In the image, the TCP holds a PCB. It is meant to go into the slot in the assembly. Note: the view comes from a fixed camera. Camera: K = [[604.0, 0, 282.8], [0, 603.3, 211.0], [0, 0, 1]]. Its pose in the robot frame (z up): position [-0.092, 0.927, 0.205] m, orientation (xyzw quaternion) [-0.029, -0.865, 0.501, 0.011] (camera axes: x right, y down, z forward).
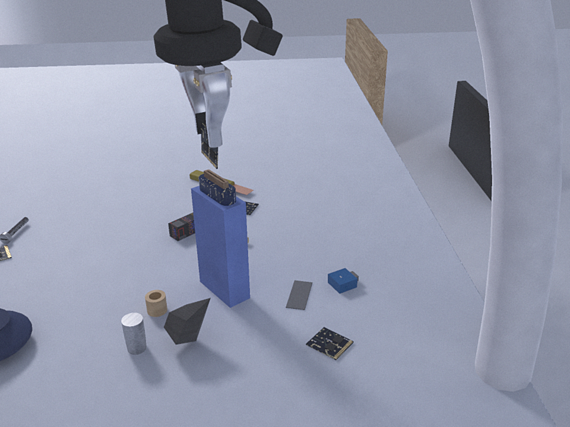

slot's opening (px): (215, 175)
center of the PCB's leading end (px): (209, 160)
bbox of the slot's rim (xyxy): [206, 170, 225, 181]
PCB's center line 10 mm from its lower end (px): (209, 153)
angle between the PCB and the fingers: 13 degrees
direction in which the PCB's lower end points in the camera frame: [-0.09, 0.74, 0.67]
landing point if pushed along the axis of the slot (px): (210, 172)
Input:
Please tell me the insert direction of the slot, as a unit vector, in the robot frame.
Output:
[0.00, 0.00, -1.00]
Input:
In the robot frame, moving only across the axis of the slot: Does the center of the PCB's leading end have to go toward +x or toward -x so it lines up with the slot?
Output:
-x
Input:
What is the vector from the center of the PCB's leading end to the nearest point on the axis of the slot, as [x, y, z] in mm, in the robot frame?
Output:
[-6.2, 8.6, 0.0]
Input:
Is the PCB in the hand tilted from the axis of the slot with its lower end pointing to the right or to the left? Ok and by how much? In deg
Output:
4 degrees left
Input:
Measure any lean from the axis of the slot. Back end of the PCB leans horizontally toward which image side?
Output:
Right
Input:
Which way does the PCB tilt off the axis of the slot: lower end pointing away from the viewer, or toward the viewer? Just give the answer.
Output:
away
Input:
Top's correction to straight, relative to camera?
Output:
13° away from the camera.
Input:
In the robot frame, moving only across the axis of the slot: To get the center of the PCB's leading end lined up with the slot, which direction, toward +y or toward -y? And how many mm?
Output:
Can't tell exactly from this view: somewhere between 7 mm +y and 17 mm +y. A closer look or another angle would help.
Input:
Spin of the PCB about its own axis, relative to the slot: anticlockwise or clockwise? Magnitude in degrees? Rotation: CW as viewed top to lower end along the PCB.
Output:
4 degrees clockwise
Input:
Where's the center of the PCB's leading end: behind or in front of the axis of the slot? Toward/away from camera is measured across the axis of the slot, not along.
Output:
behind
